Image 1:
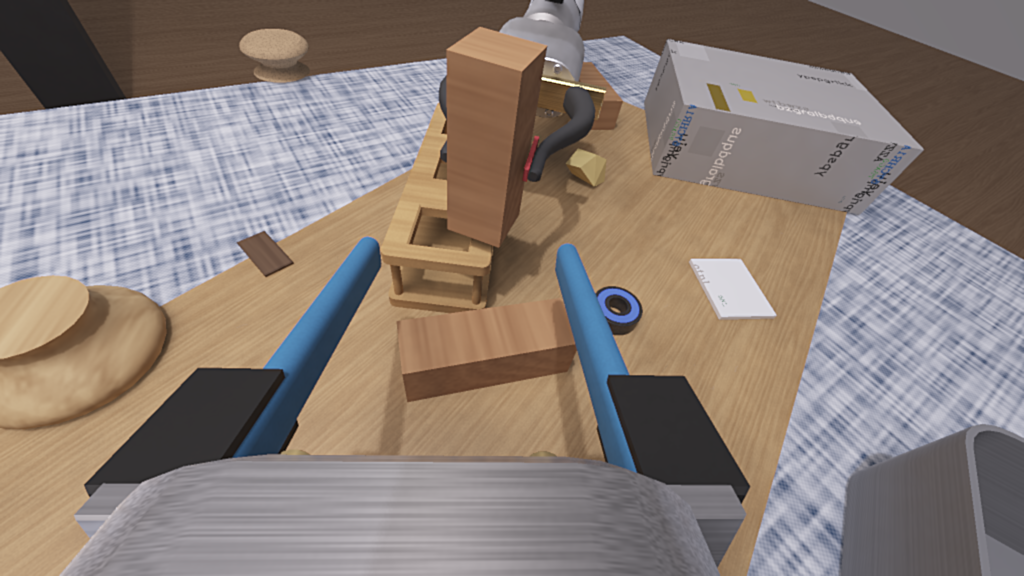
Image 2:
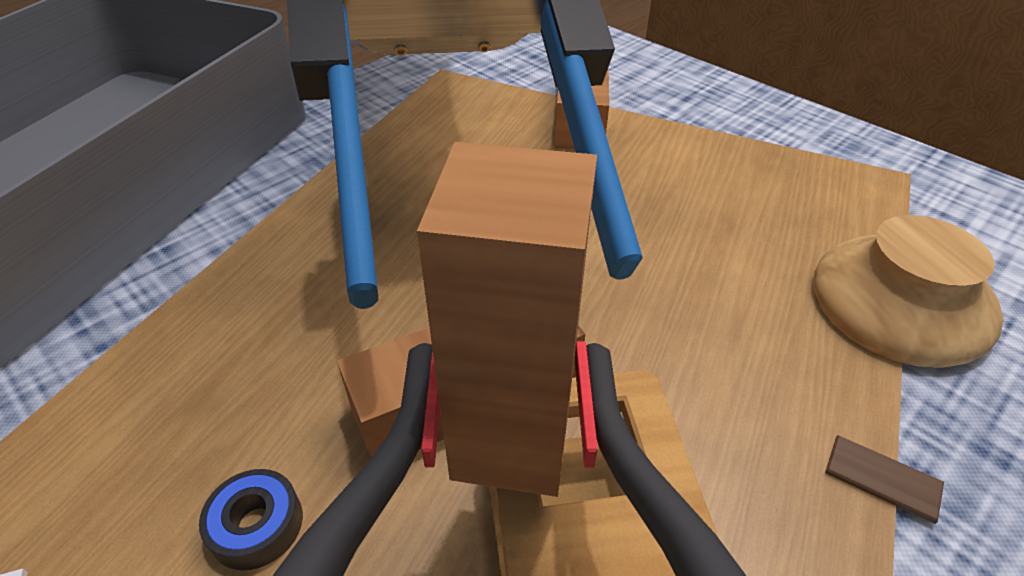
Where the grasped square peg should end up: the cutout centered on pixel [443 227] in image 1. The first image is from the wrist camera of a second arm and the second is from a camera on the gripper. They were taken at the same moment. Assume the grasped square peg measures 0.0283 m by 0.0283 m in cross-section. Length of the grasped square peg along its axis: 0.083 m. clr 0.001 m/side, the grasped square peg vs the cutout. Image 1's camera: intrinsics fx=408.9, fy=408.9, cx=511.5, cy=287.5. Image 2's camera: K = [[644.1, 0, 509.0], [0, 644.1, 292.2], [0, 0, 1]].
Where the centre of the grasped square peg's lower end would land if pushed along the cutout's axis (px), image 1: (483, 232)
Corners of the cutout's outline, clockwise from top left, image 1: (421, 205), (475, 212), (468, 250), (408, 242)

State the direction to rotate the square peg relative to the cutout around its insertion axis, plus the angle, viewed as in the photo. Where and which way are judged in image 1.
counterclockwise, 18°
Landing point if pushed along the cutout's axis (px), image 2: (512, 456)

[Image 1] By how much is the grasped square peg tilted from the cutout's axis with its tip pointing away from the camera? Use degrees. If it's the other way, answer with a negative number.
0

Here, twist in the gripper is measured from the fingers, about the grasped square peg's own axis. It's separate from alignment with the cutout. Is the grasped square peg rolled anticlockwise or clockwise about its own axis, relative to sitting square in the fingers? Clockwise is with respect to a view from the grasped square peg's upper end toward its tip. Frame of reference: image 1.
Clockwise
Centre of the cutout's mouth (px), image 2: (586, 447)
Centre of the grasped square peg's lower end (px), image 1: (484, 221)
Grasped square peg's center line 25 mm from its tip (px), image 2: (512, 385)
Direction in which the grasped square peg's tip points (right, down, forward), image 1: [-0.12, 0.64, 0.76]

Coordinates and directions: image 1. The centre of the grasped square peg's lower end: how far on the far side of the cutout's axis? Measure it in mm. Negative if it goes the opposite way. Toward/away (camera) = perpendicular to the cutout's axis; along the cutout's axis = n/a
-2.7

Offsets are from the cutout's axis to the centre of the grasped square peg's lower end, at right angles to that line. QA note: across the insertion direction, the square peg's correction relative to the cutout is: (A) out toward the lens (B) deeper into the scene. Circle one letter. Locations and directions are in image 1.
B
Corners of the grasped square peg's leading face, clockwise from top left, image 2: (471, 392), (569, 406), (557, 497), (449, 480)
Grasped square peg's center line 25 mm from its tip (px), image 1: (487, 181)
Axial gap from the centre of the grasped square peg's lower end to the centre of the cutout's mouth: 7.6 mm
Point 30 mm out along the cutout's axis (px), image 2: (596, 383)
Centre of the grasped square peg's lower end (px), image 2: (512, 441)
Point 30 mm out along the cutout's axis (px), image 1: (443, 179)

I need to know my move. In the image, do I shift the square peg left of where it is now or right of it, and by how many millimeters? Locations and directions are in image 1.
Left of it, 21.1 mm

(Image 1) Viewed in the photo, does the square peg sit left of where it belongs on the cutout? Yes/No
No

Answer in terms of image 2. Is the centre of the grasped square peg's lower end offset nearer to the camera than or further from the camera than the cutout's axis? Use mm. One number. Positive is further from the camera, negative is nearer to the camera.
-5.1

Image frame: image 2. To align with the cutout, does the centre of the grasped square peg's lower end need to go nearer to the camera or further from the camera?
Further

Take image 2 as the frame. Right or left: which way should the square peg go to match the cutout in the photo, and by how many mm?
Right, 20.6 mm

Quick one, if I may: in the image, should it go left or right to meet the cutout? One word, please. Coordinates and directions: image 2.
right
